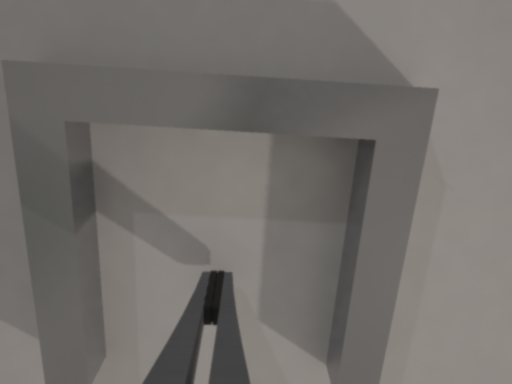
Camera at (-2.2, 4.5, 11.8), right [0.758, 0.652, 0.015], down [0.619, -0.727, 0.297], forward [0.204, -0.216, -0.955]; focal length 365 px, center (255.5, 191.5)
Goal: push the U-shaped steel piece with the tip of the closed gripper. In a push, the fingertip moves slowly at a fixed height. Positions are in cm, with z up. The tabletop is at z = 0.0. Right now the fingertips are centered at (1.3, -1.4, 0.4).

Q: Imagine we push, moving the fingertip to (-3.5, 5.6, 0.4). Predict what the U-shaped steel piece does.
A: It slides along with almost no turn.

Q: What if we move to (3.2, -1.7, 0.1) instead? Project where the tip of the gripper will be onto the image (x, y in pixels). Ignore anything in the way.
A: (253, 309)

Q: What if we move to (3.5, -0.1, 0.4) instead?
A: (287, 288)
